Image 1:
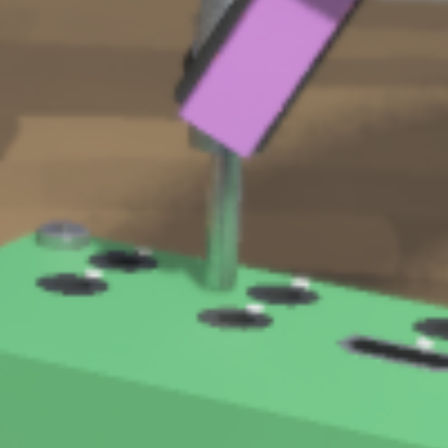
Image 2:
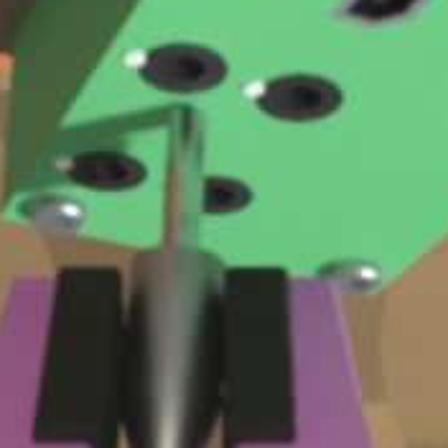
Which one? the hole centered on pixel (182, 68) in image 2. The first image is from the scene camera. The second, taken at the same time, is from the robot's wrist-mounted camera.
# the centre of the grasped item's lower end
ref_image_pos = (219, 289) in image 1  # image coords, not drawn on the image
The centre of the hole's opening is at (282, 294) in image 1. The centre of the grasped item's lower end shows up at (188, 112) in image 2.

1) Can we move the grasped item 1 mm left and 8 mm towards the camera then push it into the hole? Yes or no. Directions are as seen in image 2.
Yes. It's already straight, so go ahead.
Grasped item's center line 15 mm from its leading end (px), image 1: (226, 170)
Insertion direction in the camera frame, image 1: [-0.04, 0.99, 0.14]
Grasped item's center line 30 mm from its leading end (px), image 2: (171, 378)
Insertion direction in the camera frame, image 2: [0.01, -0.91, 0.41]
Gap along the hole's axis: 0 mm
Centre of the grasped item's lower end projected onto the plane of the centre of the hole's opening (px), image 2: (188, 110)
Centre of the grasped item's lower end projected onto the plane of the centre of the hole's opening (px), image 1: (219, 290)
